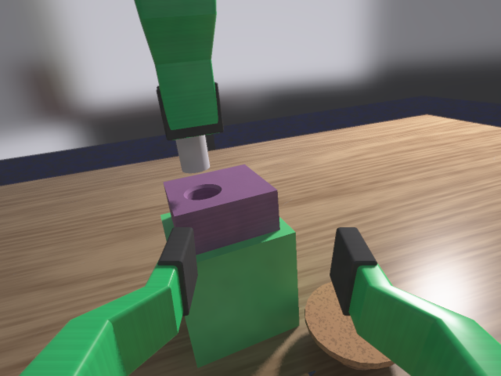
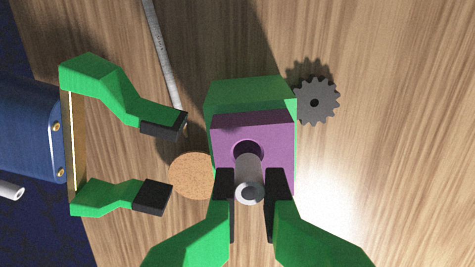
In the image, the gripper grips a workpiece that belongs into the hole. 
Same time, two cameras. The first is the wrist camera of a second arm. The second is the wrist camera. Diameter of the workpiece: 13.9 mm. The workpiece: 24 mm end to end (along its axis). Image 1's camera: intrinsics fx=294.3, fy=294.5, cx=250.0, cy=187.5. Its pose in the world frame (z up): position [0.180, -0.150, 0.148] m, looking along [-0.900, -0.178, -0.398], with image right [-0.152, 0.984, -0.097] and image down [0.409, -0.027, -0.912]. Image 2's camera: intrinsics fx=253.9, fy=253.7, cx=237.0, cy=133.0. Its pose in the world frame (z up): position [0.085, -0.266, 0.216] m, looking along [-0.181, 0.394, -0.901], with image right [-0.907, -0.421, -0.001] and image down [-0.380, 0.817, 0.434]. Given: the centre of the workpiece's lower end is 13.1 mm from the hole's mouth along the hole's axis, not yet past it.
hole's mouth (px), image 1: (202, 191)
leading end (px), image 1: (195, 168)
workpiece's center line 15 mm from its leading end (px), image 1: (190, 138)
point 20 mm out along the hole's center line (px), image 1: (196, 154)
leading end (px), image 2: (248, 164)
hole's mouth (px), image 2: (247, 153)
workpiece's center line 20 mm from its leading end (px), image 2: (249, 187)
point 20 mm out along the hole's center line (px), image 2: (248, 173)
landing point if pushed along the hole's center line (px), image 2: (247, 151)
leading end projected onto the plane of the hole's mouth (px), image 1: (200, 192)
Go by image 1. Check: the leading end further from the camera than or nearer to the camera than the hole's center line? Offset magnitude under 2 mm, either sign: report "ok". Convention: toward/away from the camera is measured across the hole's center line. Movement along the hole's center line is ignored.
ok
